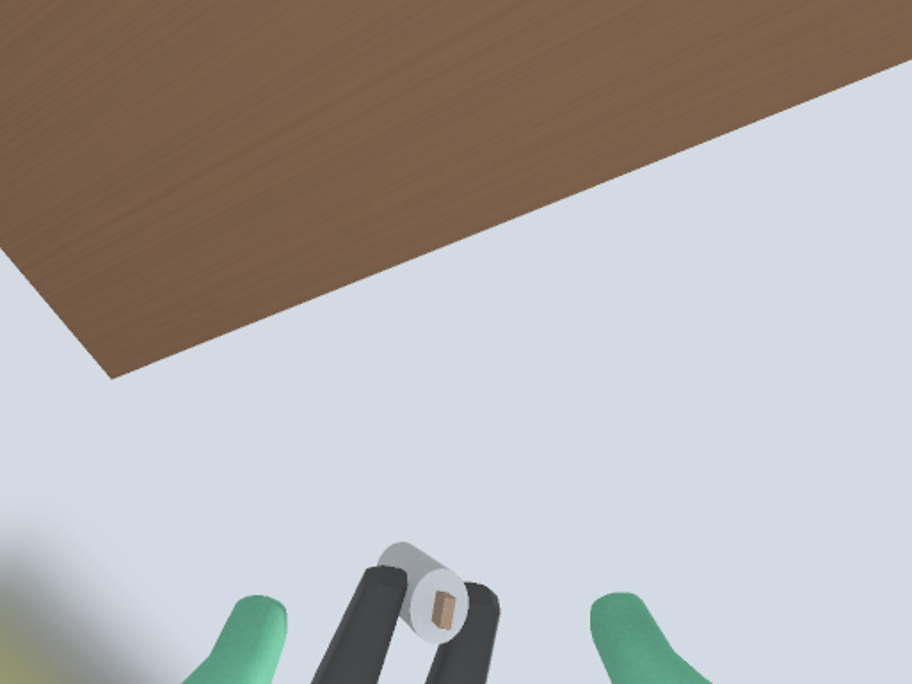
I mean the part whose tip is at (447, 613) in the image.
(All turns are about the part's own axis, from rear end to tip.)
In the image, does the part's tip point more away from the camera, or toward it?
toward
